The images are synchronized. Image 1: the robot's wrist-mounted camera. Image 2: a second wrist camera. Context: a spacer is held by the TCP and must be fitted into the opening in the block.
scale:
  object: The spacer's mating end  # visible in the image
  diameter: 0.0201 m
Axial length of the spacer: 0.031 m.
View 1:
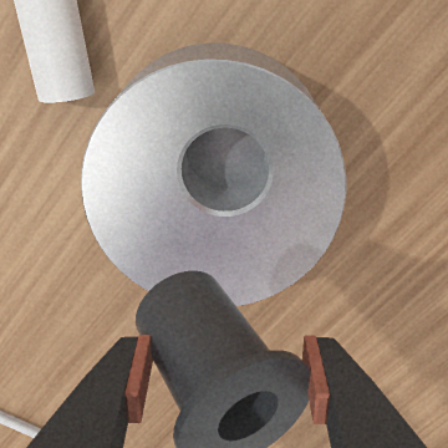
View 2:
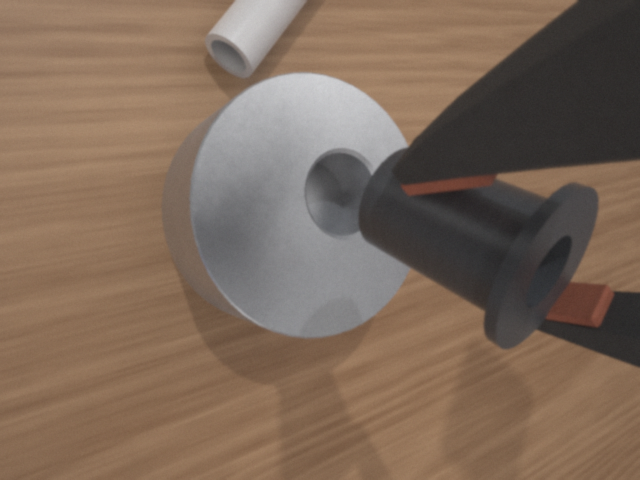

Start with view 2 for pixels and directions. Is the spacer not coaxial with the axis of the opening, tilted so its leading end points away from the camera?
no
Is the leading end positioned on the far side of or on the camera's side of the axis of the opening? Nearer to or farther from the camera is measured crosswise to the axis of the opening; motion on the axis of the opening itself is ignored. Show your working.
View 2: leading end at [396, 198], opening at [345, 194]
View 1: leading end at [179, 308], opening at [225, 172]
Let g be the gap along the axis, d the offset away from view 2's camera, and s the offset downward in view 2
s ≈ 2.6 mm
In view 2 it looks 9.4 mm out along the axis: 0.55 g + 0.84 d - 0.01 s = 9.4
In view 1 it looks 29.3 mm out along the axis: 0.33 g - 0.73 d + 0.6 s = 29.3
Solving: g = 44.5 mm, d = -17.9 mm
So: camera's side
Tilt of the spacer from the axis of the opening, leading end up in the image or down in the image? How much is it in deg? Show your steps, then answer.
Leading end at [396, 198]
30 mm back along its center line: [546, 270]
If it were straight, that would be at [536, 181]
The difference has a component of 94.2 px down in the image
At about 6.95 px/mm, that's 94.2 / 6.95 = 13.6 mm
Its back end leans asin(13.6 / 30) = 27° that way, so its leading end points up in the image
So: up, 27°
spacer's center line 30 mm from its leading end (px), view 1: [247, 414]
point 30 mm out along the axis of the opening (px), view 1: [224, 217]
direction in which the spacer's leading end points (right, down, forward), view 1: [-0.45, -0.54, 0.71]
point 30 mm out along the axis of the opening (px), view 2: [414, 183]
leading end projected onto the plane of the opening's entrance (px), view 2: [291, 210]
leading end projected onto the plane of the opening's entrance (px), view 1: [191, 222]
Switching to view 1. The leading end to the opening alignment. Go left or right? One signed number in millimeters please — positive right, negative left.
8.0
